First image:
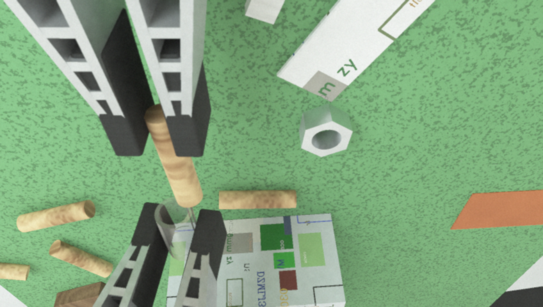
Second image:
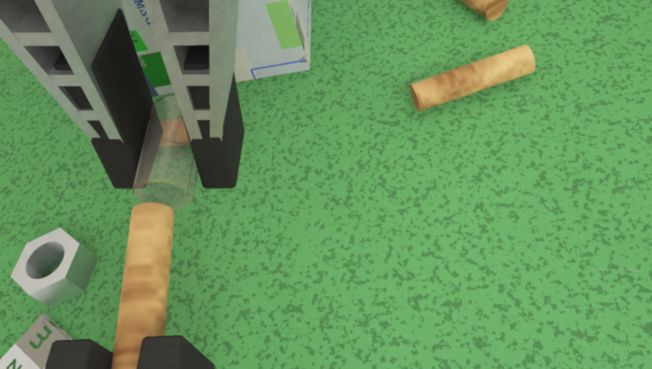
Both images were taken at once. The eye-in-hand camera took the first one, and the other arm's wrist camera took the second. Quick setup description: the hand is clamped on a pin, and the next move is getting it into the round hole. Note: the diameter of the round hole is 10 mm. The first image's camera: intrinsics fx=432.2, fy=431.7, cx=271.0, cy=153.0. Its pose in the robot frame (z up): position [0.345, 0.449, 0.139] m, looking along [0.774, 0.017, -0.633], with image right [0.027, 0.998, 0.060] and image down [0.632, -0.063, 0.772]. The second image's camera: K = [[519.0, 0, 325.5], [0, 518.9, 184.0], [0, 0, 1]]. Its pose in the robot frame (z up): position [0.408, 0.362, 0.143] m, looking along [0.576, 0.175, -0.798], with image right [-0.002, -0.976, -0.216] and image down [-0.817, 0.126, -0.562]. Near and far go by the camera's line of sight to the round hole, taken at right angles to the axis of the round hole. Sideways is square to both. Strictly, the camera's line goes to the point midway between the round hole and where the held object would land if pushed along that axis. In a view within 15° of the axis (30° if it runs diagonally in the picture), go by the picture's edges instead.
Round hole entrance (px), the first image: [173, 212]
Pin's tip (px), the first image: [189, 196]
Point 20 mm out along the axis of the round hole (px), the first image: [160, 176]
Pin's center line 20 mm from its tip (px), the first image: [175, 157]
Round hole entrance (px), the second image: [163, 194]
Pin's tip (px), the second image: [153, 212]
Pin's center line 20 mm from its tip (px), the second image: [144, 298]
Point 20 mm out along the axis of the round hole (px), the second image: [146, 281]
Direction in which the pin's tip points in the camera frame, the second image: [-0.08, -0.86, 0.51]
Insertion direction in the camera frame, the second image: [-0.01, -0.83, 0.55]
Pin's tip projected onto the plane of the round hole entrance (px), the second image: [153, 210]
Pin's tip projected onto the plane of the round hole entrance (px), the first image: [190, 197]
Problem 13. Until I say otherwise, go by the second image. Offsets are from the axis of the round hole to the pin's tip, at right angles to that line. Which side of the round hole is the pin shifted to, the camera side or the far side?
The far side, 7.5 mm.
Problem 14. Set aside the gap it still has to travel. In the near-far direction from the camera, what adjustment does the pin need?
Move it nearer the camera.
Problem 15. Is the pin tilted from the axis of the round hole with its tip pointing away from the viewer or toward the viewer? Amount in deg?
1° toward
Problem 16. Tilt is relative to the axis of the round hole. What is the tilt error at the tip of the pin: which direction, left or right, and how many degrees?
Left, 5°
